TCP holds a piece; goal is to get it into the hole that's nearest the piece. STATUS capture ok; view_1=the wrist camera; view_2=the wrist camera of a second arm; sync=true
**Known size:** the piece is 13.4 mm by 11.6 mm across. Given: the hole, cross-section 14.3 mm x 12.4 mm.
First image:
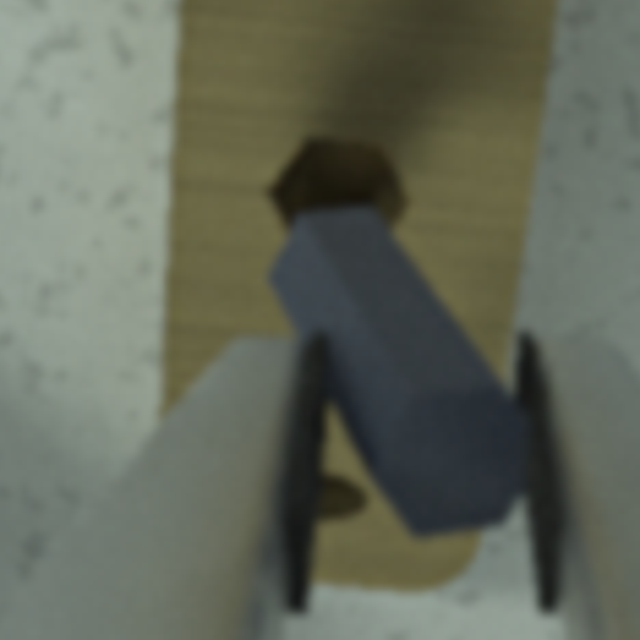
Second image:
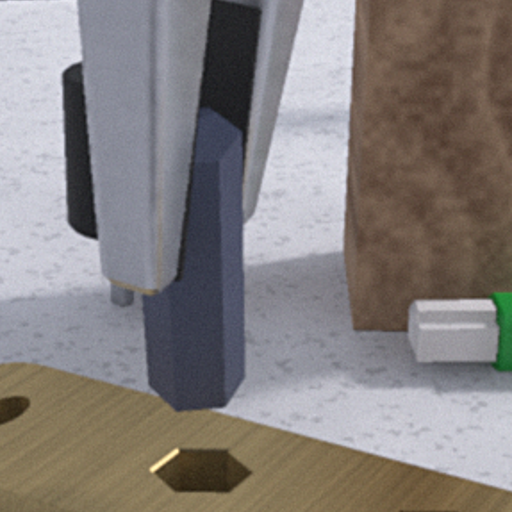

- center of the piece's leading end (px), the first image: [337, 269]
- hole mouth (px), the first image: [339, 200]
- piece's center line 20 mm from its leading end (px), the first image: [391, 355]
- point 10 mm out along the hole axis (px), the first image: [334, 243]
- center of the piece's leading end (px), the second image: [196, 381]
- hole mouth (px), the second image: [202, 470]
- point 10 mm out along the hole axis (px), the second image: [203, 406]
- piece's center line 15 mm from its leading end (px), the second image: [193, 295]
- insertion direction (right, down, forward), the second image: [-0.02, 0.88, 0.48]
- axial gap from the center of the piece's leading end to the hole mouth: 14.0 mm
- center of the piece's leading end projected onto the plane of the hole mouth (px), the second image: [196, 470]
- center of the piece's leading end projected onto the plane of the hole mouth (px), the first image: [345, 206]
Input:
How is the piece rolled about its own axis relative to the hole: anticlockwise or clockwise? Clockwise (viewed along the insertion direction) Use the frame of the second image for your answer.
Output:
anticlockwise
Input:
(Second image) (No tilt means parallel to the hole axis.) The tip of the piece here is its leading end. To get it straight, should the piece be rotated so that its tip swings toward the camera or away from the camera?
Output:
Toward the camera
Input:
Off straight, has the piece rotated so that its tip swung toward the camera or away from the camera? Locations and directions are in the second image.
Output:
Away from the camera
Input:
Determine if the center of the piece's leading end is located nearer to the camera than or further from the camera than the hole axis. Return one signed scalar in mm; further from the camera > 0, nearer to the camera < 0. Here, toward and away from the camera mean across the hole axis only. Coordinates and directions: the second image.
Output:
-0.2
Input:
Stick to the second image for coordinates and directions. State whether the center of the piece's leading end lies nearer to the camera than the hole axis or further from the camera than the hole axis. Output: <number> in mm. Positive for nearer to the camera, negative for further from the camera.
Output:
0.2
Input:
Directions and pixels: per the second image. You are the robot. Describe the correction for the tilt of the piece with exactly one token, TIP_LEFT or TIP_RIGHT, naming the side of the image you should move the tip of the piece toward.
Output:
TIP_LEFT
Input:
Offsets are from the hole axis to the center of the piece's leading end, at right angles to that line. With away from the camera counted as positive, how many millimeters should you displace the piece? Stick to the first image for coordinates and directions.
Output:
-0.6 mm
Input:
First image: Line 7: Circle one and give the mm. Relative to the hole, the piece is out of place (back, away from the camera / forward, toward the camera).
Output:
Back, away from the camera, 0.6 mm
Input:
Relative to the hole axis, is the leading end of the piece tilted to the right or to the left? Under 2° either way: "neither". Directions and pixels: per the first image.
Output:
left
